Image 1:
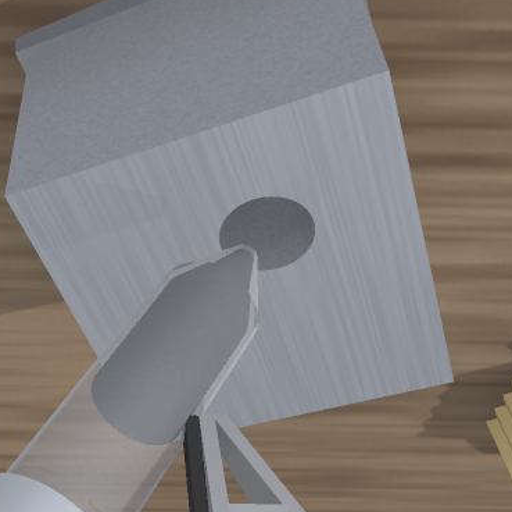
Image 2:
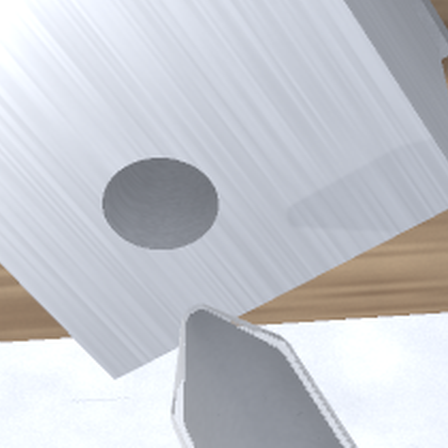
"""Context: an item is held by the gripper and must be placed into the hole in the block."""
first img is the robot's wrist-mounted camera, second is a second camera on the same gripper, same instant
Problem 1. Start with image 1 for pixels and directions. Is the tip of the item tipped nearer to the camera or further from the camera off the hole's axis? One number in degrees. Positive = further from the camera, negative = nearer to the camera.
9
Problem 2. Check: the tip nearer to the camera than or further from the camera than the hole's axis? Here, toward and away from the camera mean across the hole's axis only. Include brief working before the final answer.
Image 1: tip at (245,255), hole at (266,234)
Image 2: tip at (196,316), hole at (161,204)
Let g be the gap along the axis, d the offset away from image 1's camera, and s the offset to the right in image 1
s ≈ -4.1 mm
In image 1 it looks 2.7 mm out along the axis: 0.64 g + 0.77 d + 0.01 s = 2.7
In image 2 it looks 13.9 mm out along the axis: 0.62 g - 0.62 d + 0.48 s = 13.9
Solving: g = 15.9 mm, d = -9.7 mm
=> Nearer
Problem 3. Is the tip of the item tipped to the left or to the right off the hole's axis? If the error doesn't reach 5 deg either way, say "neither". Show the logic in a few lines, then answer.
Tip at (245,255)
50 mm back along its center line: (97,458)
If it were straight, that would be at (275,508)
The difference has a component of 169.3 px to the left
At about 7.67 px/mm, that's 169.3 / 7.67 = 22.1 mm
Its tail end leans asin(22.1 / 50) = 26° that way, so its tip points to the right
=> Right
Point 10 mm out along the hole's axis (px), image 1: (272,270)
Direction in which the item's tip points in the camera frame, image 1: [0.52, -0.59, 0.61]
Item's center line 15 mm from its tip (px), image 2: (235,388)
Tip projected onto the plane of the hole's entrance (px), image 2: (211,241)
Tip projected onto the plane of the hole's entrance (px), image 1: (238,197)
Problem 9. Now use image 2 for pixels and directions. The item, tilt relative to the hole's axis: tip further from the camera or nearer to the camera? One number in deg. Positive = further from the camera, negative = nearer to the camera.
9
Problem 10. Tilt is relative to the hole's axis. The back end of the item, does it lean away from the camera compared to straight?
No
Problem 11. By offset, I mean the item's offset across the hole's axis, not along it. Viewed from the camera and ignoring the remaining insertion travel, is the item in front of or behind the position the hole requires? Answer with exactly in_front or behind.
behind
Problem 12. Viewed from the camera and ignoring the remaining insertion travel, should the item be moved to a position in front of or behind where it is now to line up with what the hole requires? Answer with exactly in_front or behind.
in_front
